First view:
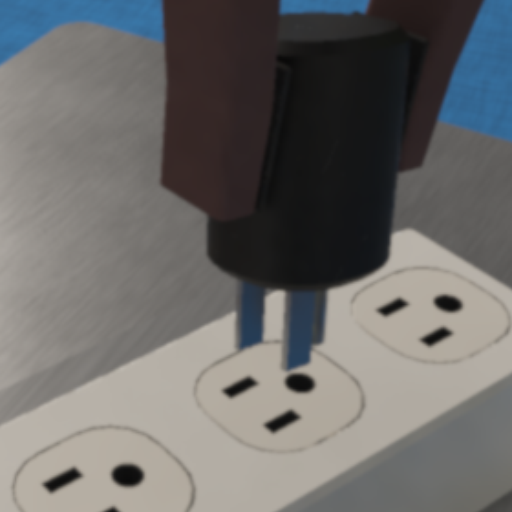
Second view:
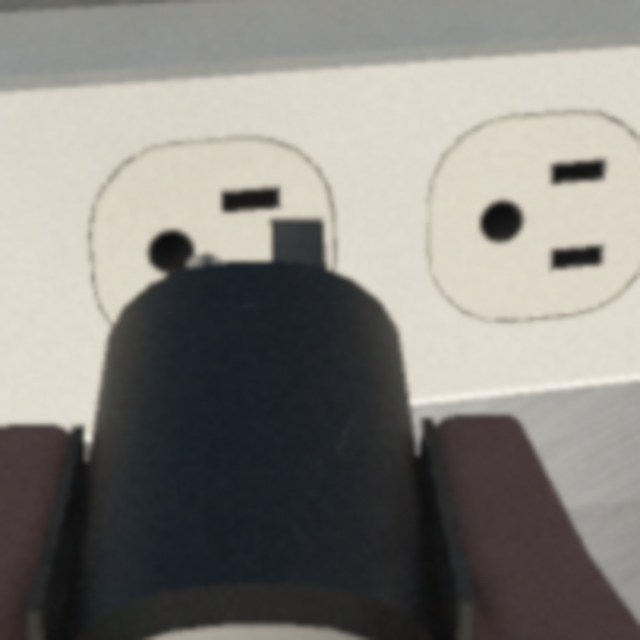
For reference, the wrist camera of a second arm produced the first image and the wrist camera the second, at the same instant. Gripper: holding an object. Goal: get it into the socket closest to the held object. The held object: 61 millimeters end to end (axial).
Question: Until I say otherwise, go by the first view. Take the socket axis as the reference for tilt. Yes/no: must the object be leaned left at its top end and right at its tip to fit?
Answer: no

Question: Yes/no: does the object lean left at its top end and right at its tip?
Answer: yes

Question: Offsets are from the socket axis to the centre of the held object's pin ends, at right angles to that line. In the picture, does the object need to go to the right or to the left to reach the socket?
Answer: It needs to go to the left.

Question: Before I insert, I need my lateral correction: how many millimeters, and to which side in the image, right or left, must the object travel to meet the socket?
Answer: 0.8 mm, left

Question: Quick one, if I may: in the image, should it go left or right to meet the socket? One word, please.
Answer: left

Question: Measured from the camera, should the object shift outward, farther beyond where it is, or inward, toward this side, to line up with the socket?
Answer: Outward

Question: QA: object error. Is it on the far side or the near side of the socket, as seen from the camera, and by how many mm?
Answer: Near side, 5.1 mm

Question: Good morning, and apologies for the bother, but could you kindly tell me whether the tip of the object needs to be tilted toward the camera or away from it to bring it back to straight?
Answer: Away
